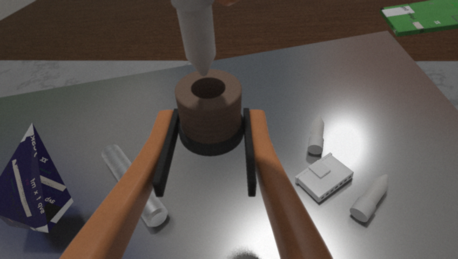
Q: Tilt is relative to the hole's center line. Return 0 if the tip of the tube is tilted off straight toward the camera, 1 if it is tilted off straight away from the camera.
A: 1

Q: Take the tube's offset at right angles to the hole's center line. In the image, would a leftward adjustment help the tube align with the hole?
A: No

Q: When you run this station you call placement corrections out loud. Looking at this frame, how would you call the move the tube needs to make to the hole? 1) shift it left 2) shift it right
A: 2

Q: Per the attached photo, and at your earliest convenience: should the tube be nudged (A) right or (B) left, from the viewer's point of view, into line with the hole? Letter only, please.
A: A

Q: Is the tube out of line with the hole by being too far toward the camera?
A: Yes

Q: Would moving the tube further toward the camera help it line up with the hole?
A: No

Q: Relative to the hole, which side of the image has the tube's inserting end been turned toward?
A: Right

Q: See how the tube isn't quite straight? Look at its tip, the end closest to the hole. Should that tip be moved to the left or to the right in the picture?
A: Left

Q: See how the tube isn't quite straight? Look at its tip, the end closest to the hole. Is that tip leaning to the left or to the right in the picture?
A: Right
